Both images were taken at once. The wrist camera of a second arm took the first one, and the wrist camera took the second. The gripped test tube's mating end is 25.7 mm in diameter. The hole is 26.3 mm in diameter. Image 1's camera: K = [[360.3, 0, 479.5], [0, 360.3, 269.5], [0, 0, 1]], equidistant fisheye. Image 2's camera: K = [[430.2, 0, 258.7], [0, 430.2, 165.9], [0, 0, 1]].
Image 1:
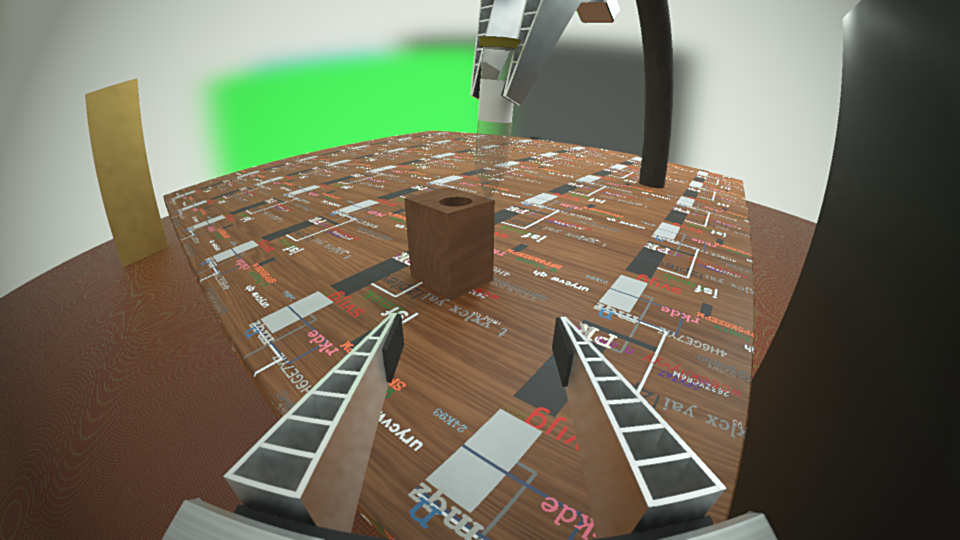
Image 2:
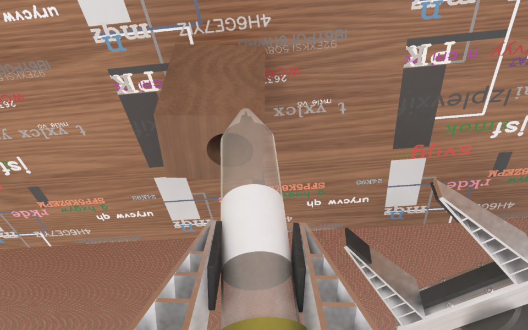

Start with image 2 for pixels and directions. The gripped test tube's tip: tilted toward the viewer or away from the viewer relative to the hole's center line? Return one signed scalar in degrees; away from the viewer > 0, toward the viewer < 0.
1
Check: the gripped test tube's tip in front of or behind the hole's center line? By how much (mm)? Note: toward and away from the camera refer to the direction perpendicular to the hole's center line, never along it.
In front, 28 mm
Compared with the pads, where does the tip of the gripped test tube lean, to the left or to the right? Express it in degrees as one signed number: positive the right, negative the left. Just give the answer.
-5
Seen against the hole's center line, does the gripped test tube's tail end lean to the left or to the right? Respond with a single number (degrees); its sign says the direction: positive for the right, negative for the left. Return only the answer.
5
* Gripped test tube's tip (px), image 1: [488, 196]
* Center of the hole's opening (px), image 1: [455, 201]
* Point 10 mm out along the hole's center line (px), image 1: [455, 189]
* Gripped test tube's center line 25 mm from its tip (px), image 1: [490, 166]
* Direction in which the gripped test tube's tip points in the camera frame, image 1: [-0.07, 0.86, 0.51]
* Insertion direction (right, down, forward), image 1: [0.00, 0.88, 0.47]
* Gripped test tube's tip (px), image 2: [245, 113]
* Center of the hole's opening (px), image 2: [229, 150]
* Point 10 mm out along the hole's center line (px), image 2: [228, 163]
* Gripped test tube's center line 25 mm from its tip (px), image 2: [247, 145]
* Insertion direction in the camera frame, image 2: [0.02, -0.71, 0.71]
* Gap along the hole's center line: 0 mm
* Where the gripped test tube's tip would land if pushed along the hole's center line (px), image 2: [245, 112]
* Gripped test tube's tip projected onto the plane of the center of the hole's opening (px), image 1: [488, 197]
